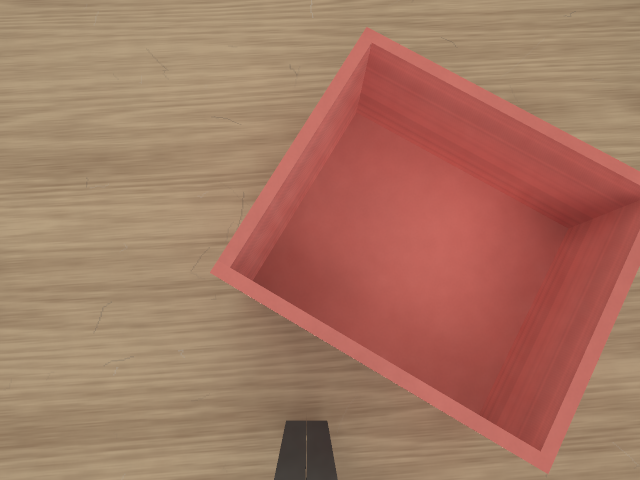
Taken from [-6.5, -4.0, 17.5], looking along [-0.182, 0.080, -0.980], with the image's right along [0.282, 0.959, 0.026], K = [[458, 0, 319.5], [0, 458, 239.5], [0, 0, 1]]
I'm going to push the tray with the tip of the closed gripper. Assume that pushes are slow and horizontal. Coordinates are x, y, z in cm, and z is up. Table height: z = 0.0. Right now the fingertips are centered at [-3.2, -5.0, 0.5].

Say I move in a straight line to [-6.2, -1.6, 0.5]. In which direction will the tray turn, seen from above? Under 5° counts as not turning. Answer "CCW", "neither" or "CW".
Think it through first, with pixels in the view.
The push goes from [306, 432] to [373, 320].
In the view, it goes mostly up.
The center of mass is at [422, 248]. Projected to the push's height, it's at [414, 255].
The push's line passes through the center of mass.
Pushing up, through the center of mass, slides it with almost no turn.
Answer: neither
